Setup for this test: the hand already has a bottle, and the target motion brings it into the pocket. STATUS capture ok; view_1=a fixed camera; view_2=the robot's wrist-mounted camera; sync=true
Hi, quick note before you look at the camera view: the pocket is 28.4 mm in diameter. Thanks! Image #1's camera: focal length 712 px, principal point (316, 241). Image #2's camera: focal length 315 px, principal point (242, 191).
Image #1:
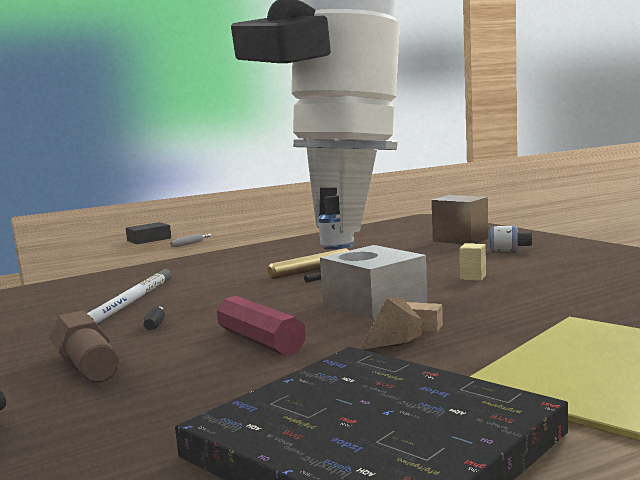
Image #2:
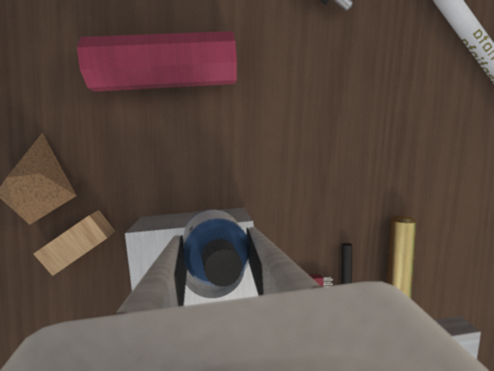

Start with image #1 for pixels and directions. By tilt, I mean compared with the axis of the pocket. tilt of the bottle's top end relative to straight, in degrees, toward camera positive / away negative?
-4°
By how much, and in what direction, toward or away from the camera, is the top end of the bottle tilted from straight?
4° away from the camera
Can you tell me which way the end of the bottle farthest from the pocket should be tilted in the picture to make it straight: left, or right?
Right
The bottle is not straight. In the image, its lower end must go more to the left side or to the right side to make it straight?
left
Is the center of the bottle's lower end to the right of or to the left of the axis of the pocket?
left
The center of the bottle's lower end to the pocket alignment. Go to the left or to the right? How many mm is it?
right, 14 mm
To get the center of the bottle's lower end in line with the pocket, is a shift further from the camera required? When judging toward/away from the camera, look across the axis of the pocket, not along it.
yes
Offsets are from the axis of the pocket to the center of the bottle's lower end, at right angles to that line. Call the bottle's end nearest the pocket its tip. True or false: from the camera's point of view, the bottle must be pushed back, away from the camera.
True
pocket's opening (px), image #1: (358, 256)
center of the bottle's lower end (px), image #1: (337, 247)
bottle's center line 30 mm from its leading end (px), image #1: (333, 204)
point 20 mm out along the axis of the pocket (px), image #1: (356, 228)
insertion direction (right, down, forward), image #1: [0.07, 0.98, 0.20]
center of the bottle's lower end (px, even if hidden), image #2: (211, 236)
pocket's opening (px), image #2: (213, 268)
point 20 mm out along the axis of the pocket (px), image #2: (214, 287)
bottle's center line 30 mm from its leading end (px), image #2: (221, 261)
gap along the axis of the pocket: 10 mm
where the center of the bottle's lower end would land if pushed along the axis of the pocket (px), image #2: (211, 230)
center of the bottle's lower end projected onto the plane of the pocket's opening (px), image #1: (338, 260)
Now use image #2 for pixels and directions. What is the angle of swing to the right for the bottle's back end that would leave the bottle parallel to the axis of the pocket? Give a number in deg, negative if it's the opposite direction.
-5
